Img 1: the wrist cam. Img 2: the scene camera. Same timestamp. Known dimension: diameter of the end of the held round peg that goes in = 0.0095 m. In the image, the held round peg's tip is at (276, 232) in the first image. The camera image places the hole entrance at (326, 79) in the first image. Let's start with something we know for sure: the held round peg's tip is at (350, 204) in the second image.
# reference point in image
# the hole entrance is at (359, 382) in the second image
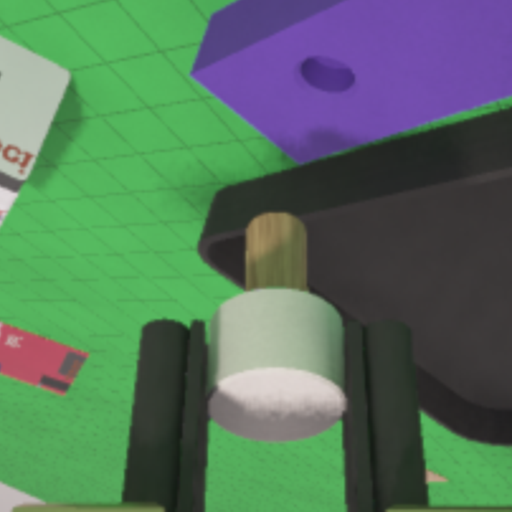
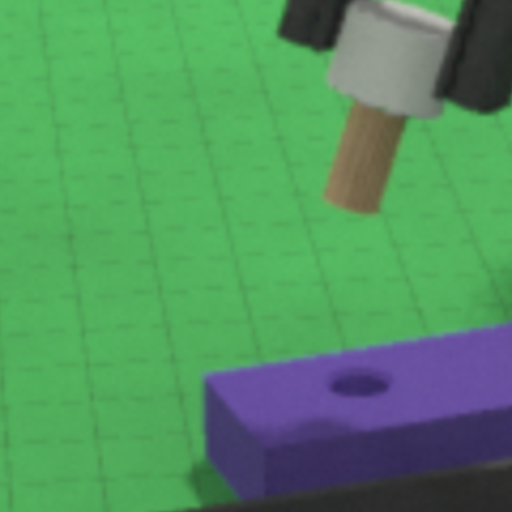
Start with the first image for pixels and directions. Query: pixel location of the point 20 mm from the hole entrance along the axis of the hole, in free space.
(298, 174)

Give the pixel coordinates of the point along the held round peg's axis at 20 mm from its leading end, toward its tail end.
(276, 334)

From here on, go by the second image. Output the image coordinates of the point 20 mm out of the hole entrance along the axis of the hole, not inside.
(356, 270)

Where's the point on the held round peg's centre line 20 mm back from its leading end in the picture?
(386, 90)

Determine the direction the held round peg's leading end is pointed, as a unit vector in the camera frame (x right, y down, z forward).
[-0.27, 0.94, 0.20]

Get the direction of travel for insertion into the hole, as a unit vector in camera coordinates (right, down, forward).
[0.05, 0.95, 0.30]

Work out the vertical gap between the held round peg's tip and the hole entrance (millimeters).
32

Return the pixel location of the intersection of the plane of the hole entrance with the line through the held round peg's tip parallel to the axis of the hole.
(354, 381)

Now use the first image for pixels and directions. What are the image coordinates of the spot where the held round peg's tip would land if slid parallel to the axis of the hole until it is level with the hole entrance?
(321, 78)

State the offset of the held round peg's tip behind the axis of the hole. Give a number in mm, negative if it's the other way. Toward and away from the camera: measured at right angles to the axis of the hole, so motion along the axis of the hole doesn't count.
0

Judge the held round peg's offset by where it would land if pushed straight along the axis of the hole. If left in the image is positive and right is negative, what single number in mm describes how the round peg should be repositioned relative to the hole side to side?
-1 mm

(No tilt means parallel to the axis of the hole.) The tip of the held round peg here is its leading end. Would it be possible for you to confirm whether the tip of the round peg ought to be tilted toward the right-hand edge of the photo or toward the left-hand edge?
It ought to be tilted toward the right-hand edge.

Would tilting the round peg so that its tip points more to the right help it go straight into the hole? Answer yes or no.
yes

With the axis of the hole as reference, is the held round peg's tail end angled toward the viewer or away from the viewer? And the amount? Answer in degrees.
16° toward

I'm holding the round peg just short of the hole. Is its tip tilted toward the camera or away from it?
Away from the camera.
